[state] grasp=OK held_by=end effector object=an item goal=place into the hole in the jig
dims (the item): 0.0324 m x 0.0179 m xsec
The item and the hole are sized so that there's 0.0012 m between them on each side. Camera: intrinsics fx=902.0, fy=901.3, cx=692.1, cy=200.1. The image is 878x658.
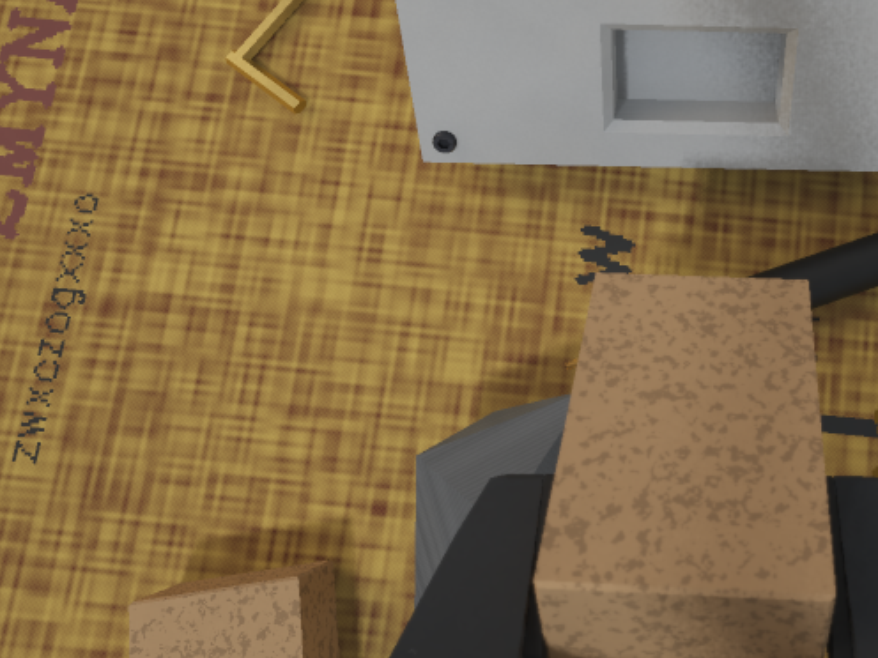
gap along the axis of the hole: 57.1 mm
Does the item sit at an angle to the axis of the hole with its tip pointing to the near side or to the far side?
near side
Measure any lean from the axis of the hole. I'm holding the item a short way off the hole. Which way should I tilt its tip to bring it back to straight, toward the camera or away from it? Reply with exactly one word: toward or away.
away
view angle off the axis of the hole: 27°
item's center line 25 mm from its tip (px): (694, 444)
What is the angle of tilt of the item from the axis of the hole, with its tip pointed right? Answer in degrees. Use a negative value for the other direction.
3
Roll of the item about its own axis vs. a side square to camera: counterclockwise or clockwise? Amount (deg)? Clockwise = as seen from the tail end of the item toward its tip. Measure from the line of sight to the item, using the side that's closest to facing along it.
2° counterclockwise
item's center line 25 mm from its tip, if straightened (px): (702, 440)
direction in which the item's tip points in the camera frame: [0.05, -0.59, 0.81]
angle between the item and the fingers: 12°
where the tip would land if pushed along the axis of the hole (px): (699, 135)
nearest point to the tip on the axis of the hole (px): (698, 253)
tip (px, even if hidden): (701, 316)
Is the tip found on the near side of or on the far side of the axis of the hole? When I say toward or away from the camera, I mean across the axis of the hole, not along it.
far side
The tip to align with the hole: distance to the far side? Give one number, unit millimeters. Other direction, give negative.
-12.6
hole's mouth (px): (697, 82)
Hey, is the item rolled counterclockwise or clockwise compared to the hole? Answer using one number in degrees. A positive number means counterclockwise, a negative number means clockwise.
1
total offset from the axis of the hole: 12.6 mm
